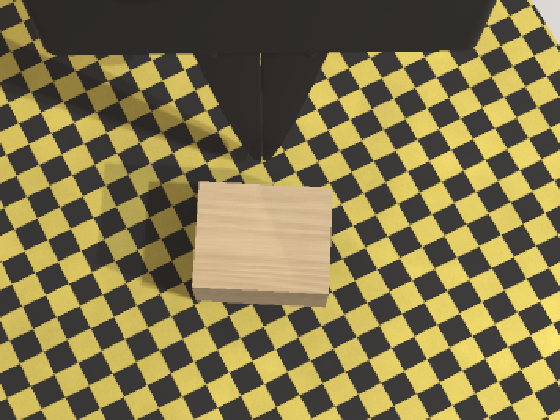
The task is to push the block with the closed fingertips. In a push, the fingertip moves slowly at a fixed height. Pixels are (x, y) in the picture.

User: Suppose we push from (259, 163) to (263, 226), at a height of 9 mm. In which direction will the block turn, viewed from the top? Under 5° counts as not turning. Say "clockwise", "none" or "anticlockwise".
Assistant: none
